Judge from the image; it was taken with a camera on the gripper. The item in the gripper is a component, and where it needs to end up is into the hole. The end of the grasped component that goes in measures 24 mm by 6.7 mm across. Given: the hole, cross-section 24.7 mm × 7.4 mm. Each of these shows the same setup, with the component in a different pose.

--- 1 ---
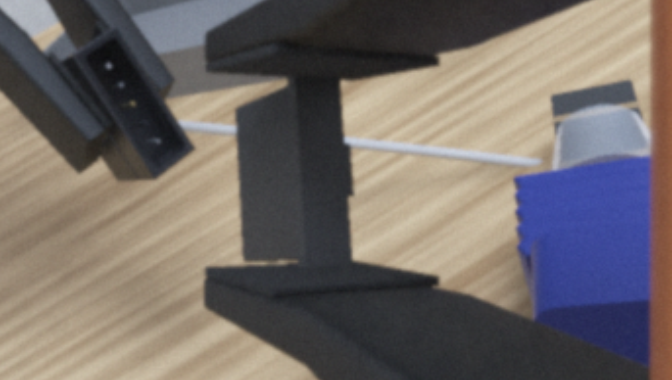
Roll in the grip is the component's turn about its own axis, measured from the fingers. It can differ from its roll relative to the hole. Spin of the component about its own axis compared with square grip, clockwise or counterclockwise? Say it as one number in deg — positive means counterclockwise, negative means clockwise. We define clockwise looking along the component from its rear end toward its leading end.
0
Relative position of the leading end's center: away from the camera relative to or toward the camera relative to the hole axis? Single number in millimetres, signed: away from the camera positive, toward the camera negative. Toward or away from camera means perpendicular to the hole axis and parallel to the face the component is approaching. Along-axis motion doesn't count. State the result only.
7.5
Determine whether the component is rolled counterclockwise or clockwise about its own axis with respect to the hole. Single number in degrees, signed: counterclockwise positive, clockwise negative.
-35
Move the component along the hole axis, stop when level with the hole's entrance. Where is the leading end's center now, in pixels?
[185, 184]

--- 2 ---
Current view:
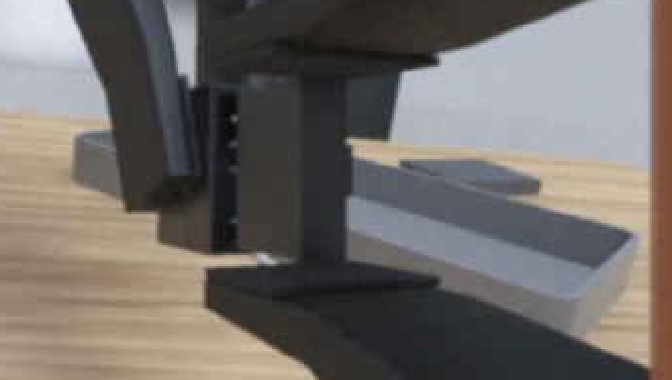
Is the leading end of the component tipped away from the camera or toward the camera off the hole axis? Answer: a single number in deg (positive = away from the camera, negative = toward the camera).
0
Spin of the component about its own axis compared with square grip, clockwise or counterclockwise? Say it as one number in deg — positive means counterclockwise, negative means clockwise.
0
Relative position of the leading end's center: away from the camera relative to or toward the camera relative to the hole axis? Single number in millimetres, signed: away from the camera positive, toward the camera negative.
0.0
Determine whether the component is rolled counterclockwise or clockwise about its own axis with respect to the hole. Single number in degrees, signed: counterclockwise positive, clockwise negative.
0
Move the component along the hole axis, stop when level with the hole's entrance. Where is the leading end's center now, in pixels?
[238, 169]

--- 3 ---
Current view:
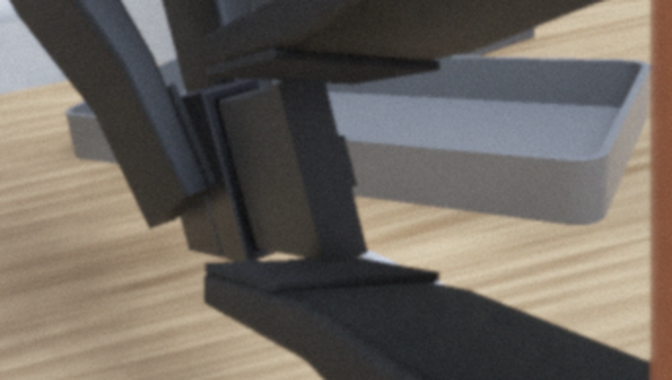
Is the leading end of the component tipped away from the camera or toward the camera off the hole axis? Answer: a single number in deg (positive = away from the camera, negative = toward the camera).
0
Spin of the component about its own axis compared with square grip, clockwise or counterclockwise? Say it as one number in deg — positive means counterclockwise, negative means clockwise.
17
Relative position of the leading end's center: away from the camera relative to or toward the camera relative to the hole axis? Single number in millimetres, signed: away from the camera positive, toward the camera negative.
0.2
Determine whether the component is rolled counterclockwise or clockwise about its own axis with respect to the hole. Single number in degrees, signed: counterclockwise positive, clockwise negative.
0
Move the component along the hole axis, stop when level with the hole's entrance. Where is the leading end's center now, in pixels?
[255, 170]
